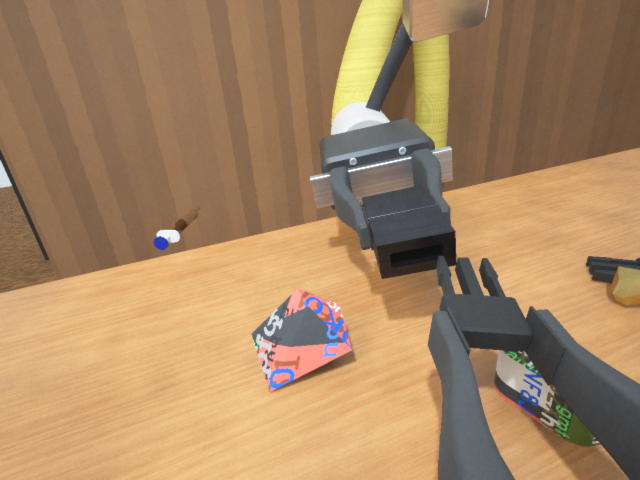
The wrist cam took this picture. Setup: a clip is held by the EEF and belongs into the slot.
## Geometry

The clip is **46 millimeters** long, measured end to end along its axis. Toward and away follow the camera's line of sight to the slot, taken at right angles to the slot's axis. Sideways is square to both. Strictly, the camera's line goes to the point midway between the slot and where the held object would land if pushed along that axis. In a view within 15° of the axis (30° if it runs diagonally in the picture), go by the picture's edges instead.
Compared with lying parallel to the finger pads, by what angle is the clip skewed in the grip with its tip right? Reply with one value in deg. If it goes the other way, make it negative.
7
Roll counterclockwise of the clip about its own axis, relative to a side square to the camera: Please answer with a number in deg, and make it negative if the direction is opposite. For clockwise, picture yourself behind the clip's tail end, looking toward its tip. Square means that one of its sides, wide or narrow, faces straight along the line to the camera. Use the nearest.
-26
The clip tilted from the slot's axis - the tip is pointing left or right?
right
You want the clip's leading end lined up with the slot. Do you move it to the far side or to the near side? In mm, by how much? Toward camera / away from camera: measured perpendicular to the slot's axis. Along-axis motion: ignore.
11 mm to the near side
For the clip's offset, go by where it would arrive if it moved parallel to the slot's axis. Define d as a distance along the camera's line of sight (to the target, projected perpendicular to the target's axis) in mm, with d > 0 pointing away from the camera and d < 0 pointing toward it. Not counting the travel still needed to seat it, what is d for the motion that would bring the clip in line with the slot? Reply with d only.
-11
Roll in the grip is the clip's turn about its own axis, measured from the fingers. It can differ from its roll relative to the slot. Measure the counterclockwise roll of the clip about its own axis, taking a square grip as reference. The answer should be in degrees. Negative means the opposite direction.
0
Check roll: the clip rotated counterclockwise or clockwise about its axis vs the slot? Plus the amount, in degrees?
12° clockwise
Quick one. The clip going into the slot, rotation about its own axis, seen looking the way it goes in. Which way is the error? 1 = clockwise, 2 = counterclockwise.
1
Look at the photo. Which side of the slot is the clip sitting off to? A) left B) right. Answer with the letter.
B
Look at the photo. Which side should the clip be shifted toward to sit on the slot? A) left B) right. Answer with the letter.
A
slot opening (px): (417, 256)
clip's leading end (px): (461, 263)
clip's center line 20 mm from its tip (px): (472, 292)
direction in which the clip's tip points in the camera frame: [0.11, -0.53, 0.84]
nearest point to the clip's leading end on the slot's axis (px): (419, 261)
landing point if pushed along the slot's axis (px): (458, 258)
